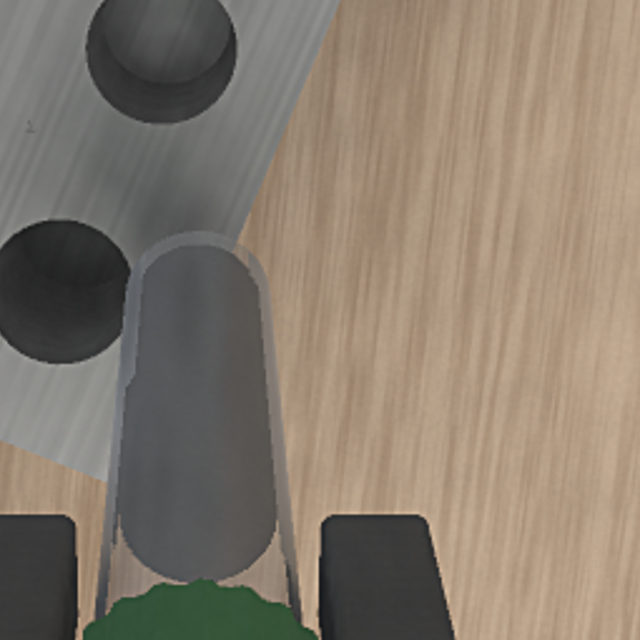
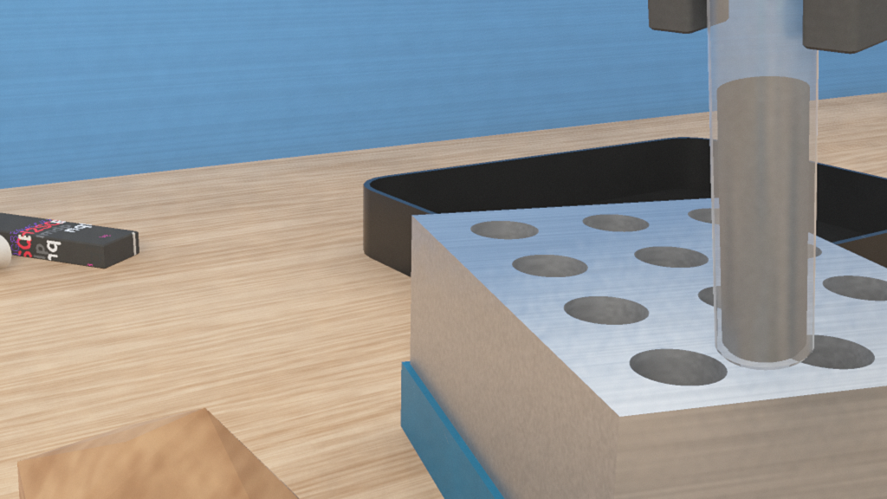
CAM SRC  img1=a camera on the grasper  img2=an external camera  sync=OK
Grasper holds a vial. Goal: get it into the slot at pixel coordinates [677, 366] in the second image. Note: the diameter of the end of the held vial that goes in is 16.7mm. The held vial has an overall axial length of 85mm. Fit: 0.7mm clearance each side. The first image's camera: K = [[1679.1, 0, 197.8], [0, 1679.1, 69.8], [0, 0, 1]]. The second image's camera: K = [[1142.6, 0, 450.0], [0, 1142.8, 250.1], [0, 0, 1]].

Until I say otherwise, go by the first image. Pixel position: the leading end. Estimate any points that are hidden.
(198, 294)

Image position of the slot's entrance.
(60, 292)

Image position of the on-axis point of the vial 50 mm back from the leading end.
(198, 534)

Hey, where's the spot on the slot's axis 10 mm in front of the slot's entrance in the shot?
(53, 314)

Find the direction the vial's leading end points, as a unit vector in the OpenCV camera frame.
[0.00, -0.29, 0.96]

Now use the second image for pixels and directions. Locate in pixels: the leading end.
(764, 348)

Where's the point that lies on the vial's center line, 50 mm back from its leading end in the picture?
(762, 68)

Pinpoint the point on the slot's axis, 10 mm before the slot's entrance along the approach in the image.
(682, 316)

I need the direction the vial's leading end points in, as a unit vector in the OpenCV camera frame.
[0.11, 0.91, 0.39]

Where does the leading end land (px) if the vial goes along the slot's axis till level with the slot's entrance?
(759, 393)

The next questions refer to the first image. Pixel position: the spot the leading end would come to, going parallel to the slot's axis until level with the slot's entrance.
(198, 277)

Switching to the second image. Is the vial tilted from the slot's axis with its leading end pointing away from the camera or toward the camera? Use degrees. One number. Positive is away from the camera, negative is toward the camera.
8

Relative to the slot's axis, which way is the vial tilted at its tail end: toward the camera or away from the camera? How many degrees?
Toward, 8°

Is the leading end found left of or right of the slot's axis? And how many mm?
Right, 14.7 mm

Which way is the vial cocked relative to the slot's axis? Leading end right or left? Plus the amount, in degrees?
Right, 6°

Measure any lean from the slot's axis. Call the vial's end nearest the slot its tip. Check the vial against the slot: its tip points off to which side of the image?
Right

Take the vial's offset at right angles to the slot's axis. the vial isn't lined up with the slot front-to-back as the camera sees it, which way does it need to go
back, away from the camera
